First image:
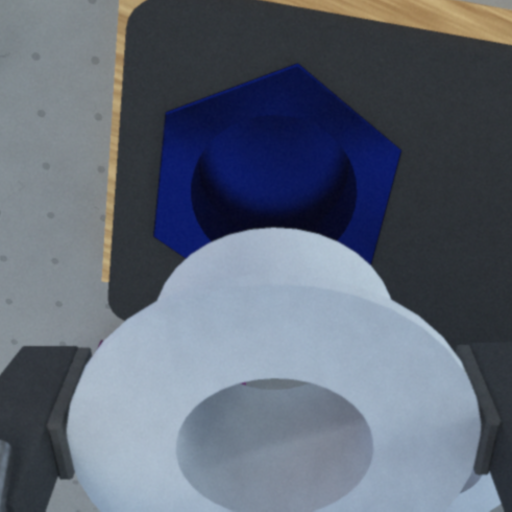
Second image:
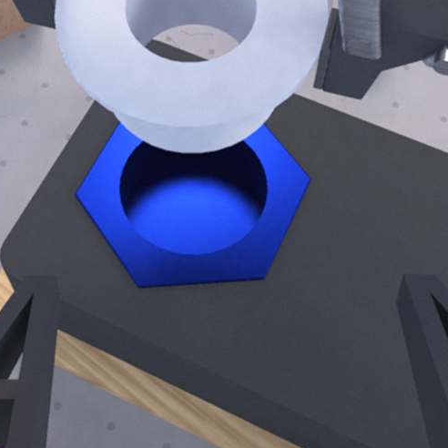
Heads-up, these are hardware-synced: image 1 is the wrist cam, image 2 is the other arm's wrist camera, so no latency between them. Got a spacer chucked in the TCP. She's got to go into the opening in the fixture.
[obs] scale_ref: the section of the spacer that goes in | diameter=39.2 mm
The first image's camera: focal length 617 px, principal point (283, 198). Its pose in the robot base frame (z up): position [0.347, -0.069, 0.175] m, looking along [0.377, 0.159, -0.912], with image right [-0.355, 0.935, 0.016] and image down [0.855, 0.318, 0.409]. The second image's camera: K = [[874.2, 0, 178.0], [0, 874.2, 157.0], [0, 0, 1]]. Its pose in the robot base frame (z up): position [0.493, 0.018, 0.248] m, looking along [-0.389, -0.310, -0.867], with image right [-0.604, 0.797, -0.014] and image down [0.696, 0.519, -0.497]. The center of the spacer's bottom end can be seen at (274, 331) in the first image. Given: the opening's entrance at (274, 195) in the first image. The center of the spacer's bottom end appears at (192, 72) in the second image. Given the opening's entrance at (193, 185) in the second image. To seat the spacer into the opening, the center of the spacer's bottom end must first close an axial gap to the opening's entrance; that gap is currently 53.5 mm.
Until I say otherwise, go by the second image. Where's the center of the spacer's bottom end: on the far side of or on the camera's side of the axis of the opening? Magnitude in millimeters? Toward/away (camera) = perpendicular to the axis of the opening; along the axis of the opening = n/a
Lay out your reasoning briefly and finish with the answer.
The second image: leading end at (192, 72), opening at (193, 185)
The first image: leading end at (274, 331), opening at (274, 195)
Let g be the gap along the axis, d the offset away from the second image's camera, and s the offset to the right in the second image
s ≈ -0.2 mm
In the second image it looks 24.6 mm out along the axis: 0.47 g + 0.88 d = 24.6
In the first image it looks 22.2 mm out along the axis: 0.4 g - 0.88 d - 0.25 s = 22.2
Solving: g = 53.7 mm, d = -0.7 mm
Answer: camera's side, 0.7 mm
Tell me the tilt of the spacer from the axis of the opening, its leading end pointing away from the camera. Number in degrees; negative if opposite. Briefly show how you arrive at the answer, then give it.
Leading end at (192, 72)
20 mm back along its center line: (191, 18)
If it were straight, that would be at (192, 14)
The difference has a component of 4.5 px towards the camera
At about 3.98 px/mm, that's 4.5 / 3.98 = 1.1 mm
Its rear end leans asin(1.1 / 20) = 3° that way, so its leading end points away from the camera
Answer: 3
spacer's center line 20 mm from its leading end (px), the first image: (274, 428)
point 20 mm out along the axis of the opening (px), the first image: (274, 233)
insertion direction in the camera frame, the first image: [-0.02, -0.41, 0.91]
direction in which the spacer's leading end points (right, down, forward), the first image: [-0.02, -0.46, 0.89]
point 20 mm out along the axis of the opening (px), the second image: (193, 148)
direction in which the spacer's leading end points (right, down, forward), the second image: [0.03, 0.45, 0.89]
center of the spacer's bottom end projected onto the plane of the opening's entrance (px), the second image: (192, 187)
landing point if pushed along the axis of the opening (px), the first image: (274, 197)
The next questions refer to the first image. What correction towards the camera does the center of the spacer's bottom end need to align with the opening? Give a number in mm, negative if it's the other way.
0.6
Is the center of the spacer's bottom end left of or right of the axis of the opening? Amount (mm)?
0.0 mm
